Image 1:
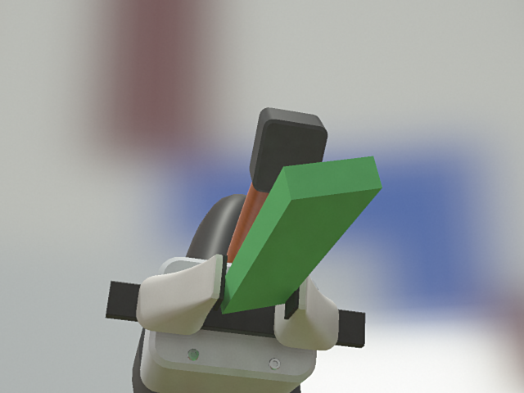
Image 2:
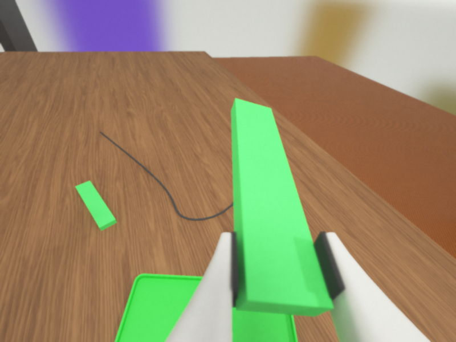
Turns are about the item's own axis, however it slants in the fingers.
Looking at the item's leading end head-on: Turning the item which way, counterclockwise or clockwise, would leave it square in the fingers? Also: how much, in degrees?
clockwise, 17 deg
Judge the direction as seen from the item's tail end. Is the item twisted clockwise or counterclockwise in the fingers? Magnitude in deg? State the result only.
clockwise, 17 deg
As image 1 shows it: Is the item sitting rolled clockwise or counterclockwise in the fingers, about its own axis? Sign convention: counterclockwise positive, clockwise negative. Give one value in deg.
17
